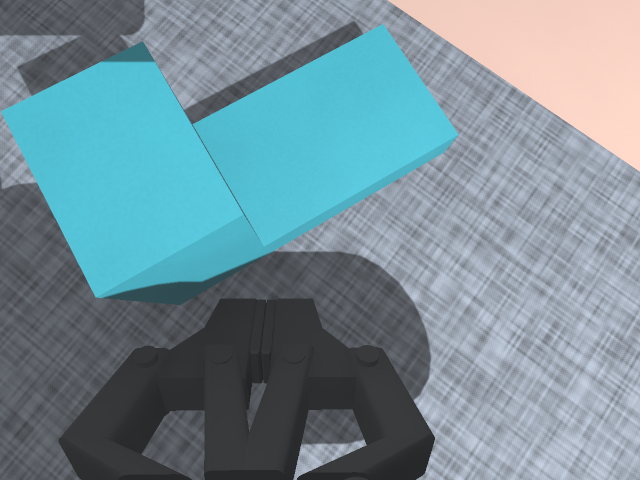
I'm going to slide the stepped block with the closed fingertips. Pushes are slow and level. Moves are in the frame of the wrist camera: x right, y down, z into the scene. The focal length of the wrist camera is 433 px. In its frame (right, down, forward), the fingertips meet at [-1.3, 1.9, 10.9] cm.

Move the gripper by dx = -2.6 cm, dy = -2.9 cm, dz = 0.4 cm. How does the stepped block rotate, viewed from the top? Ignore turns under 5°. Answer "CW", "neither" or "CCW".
CW
